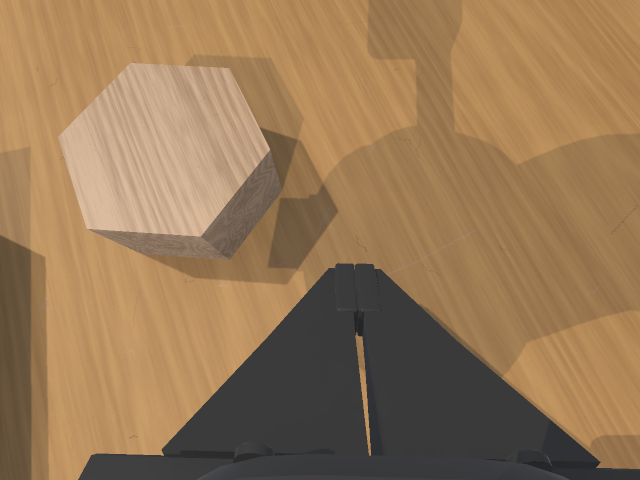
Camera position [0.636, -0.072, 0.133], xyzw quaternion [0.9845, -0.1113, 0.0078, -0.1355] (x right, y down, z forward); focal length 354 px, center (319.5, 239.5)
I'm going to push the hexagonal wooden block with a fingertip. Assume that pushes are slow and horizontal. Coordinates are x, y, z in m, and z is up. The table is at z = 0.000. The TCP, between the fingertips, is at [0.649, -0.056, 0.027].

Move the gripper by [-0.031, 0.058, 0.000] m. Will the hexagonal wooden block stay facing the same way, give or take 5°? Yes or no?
No

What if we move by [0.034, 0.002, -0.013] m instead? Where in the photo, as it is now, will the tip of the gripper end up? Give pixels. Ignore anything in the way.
[443, 255]

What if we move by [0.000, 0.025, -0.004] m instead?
[334, 205]

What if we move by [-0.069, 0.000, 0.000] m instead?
[128, 329]
